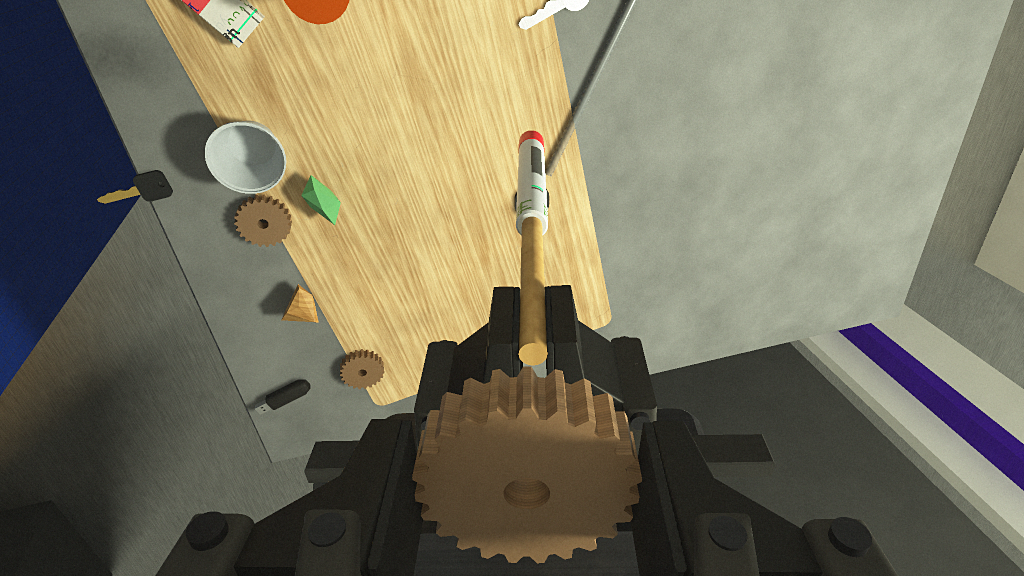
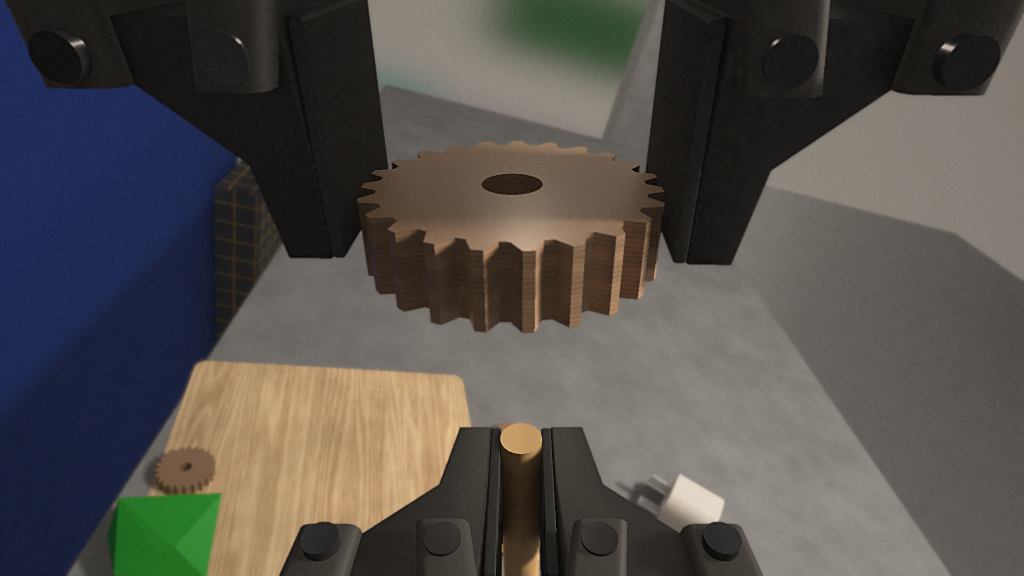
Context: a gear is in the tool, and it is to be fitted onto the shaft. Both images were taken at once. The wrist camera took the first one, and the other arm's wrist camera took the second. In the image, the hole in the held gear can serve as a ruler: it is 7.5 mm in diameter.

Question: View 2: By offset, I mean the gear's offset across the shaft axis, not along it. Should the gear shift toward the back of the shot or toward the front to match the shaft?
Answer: Toward the front
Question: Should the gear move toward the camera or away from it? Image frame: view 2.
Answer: toward
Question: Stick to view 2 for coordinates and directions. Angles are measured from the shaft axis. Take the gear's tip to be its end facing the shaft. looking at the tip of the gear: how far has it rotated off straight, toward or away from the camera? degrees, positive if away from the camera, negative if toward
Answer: -2°
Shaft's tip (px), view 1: [532, 354]
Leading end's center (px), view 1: [526, 449]
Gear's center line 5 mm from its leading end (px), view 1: [526, 471]
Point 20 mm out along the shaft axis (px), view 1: [533, 421]
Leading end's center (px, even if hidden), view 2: [512, 253]
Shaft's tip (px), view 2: [521, 438]
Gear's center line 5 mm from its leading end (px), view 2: [512, 217]
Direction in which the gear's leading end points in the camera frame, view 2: [0.00, 0.87, 0.50]
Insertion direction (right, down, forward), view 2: [0.00, 0.85, 0.52]
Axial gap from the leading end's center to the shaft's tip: 30.0 mm
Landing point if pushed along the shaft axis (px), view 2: [514, 421]
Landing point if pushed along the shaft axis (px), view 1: [527, 342]
